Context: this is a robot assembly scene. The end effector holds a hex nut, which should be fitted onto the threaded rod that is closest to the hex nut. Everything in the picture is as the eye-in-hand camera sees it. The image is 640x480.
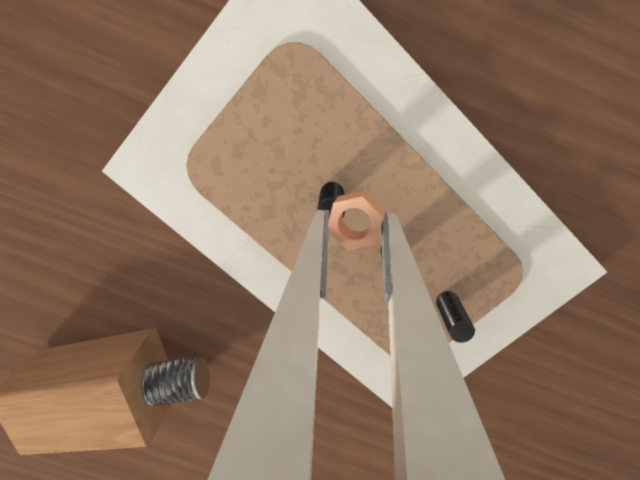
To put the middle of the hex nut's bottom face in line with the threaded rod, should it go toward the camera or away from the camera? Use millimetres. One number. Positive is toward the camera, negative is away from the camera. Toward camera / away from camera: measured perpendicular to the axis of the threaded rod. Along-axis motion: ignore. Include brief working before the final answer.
Leading end at [358, 216], threaded rod at [331, 211]
Gap along the axis ≈ 5.7 mm
Pushed straight on, it lands at [357, 209]
Its miss has a component of 0.8 px toward the camera
Scale that way ≈ 3.45 px/mm
Offset = 0.8 / 3.45 = 0.2 mm
=> -0.2

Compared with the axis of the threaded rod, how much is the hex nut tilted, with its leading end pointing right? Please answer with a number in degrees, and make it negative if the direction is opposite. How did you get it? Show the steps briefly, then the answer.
Leading end at [358, 216]
10 mm back along its center line: [352, 228]
If it were straight, that would be at [359, 228]
The difference has a component of 7.5 px left
At about 4.15 px/mm, that's 7.5 / 4.15 = 1.8 mm
Its back end leans asin(1.8 / 10) = 10° that way, so its leading end points right
=> +10

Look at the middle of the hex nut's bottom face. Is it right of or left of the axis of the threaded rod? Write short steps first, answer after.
Leading end at [358, 216], threaded rod at [331, 211]
Gap along the axis ≈ 5.7 mm
Pushed straight on, it lands at [357, 209]
Its miss has a component of 26.3 px right
Scale that way ≈ 3.61 px/mm
Offset = 26.3 / 3.61 = 7.3 mm
=> Right

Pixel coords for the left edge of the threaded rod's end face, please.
[317, 212]

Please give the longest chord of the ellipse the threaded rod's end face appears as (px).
28 px

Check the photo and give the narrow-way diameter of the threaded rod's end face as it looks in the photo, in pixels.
26 px

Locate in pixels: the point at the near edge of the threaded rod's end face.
[330, 198]

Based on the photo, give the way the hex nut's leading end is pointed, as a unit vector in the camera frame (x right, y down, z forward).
[0.22, -0.35, 0.91]

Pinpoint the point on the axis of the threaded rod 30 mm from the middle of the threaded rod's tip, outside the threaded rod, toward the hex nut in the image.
[328, 254]

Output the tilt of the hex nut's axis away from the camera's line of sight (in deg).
19 deg
